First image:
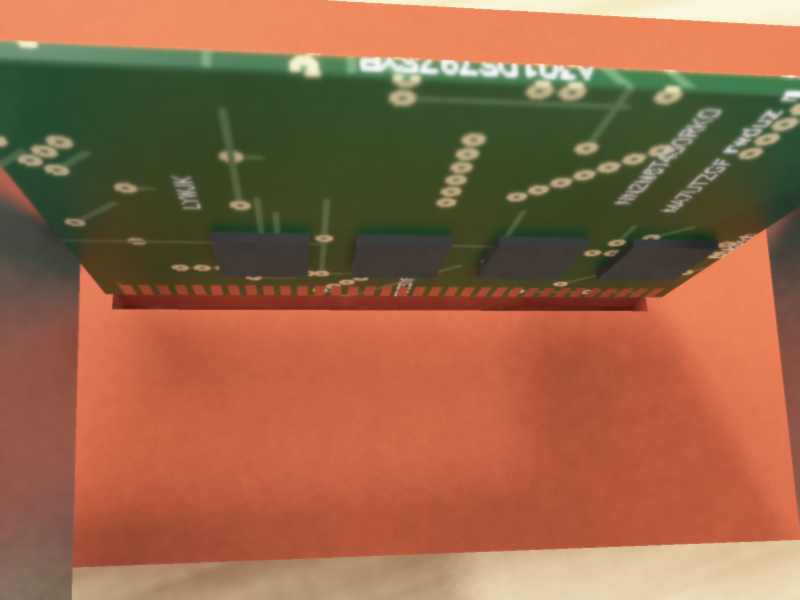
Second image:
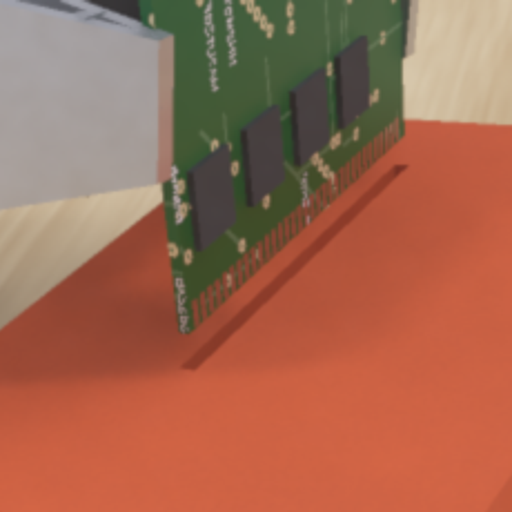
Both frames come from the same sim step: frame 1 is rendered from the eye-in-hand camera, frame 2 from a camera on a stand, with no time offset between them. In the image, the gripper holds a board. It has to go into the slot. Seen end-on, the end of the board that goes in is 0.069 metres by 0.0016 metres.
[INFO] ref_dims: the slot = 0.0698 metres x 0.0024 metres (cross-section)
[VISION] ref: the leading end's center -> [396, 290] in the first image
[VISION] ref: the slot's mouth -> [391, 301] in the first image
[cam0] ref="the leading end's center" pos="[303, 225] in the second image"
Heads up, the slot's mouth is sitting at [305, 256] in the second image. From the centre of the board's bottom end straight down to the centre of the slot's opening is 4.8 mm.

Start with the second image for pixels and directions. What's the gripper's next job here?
It's lined up and straight, so slide it straight in.
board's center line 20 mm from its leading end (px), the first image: [420, 228]
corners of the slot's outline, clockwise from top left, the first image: [118, 291], [641, 294], [643, 311], [117, 309]
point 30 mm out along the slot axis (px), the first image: [428, 207]
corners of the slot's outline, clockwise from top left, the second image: [181, 365], [393, 165], [407, 166], [197, 368]
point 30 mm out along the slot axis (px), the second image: [291, 46]
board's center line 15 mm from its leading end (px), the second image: [296, 121]
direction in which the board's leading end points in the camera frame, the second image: [0.15, 0.82, 0.55]
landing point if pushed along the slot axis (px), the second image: [305, 256]
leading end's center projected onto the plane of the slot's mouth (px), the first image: [391, 301]
